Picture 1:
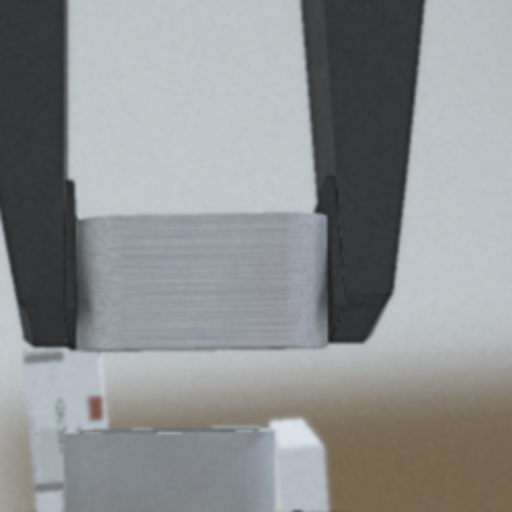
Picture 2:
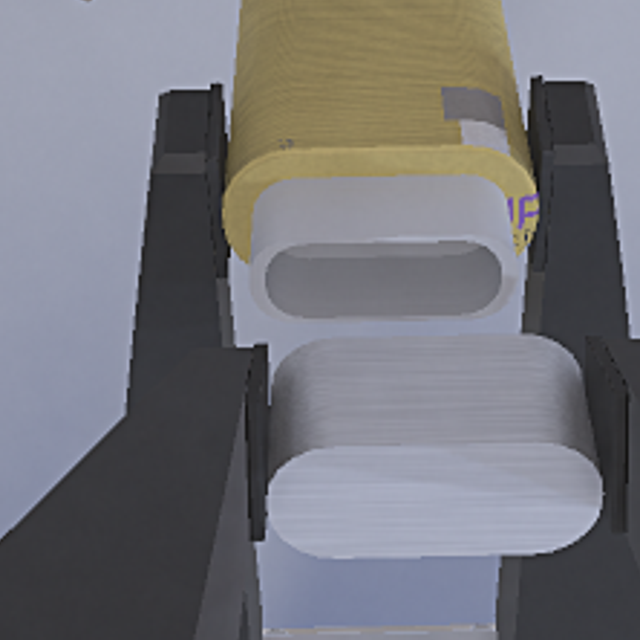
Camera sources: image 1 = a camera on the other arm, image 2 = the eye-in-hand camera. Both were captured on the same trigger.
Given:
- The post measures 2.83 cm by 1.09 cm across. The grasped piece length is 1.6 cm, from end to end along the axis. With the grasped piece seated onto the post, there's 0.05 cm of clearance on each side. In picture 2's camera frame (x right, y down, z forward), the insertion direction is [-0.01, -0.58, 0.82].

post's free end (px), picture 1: [168, 430]
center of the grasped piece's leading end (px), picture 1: [201, 350]
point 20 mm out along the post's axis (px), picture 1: [167, 279]
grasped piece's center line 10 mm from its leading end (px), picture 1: [200, 271]
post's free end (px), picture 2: [383, 280]
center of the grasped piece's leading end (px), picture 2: [426, 389]
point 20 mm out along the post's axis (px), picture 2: [389, 403]
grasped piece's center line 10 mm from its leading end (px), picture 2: [431, 455]
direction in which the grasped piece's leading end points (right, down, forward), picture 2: [-0.01, -0.58, 0.82]
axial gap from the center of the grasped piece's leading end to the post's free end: 0.0105 m
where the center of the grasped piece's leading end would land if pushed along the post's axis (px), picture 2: [421, 326]
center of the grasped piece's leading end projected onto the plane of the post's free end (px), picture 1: [202, 432]
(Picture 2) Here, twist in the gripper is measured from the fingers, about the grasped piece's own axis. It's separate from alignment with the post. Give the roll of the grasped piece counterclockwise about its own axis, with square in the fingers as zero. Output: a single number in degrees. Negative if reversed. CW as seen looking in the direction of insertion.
0
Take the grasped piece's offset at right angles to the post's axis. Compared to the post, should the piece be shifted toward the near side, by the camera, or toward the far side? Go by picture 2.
Toward the near side, 6.4 mm.
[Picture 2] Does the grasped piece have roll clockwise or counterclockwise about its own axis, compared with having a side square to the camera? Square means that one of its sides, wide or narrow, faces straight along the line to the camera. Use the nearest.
clockwise
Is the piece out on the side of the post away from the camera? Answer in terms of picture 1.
No
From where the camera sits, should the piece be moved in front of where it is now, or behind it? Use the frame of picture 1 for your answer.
behind
